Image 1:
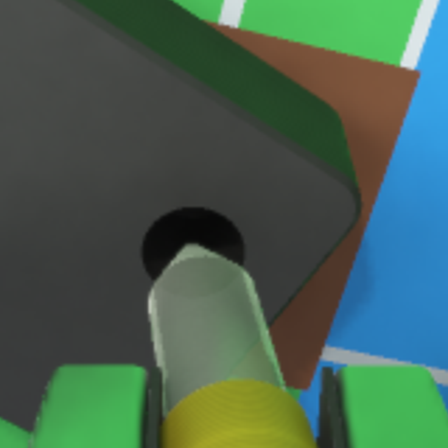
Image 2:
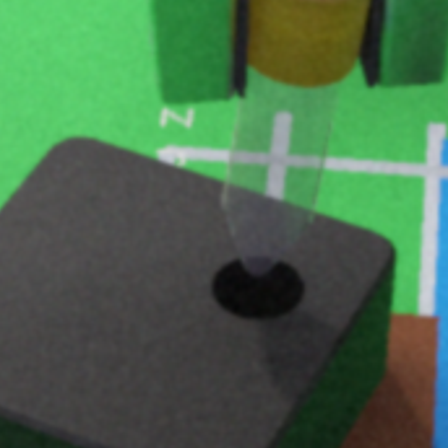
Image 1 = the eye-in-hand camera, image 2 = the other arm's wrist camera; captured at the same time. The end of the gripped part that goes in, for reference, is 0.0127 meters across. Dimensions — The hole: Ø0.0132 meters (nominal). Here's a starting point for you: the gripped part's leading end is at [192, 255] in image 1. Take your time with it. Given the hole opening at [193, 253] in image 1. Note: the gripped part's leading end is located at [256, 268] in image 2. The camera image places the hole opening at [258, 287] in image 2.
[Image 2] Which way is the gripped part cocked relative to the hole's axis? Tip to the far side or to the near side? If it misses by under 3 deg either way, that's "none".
none
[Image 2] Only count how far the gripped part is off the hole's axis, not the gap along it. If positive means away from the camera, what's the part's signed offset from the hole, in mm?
+1.1 mm
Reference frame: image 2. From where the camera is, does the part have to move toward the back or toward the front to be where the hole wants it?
front
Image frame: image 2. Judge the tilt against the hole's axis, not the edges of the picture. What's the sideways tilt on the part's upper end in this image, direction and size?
Right, 6°
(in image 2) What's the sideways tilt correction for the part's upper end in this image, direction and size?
Left, 6°
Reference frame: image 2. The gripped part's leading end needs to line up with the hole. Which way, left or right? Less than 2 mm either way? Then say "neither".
neither
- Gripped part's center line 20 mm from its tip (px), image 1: [211, 343]
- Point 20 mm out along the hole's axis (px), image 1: [192, 339]
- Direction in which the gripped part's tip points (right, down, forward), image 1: [-0.11, -0.51, 0.85]
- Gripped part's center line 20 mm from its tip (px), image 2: [277, 157]
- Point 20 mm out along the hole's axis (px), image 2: [262, 179]
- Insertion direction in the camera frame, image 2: [-0.02, 0.65, 0.76]
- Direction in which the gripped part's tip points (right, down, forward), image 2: [-0.13, 0.65, 0.75]
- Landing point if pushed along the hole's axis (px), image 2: [255, 282]
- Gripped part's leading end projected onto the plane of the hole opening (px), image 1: [192, 245]
